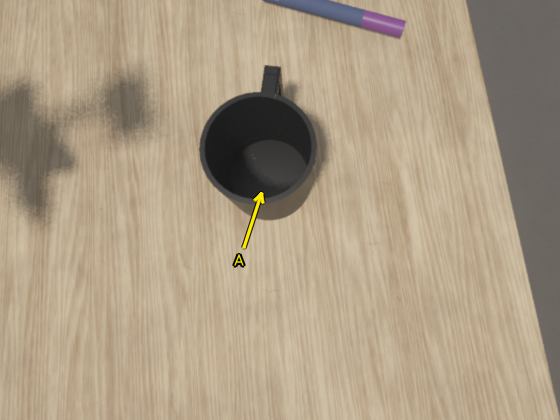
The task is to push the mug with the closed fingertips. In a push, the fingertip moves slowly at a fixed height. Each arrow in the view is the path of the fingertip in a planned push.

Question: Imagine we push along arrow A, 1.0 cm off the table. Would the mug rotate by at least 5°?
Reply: No.

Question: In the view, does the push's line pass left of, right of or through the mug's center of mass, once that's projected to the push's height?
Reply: Through it

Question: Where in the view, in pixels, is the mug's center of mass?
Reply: [266, 159]

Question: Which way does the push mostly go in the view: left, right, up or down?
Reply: up
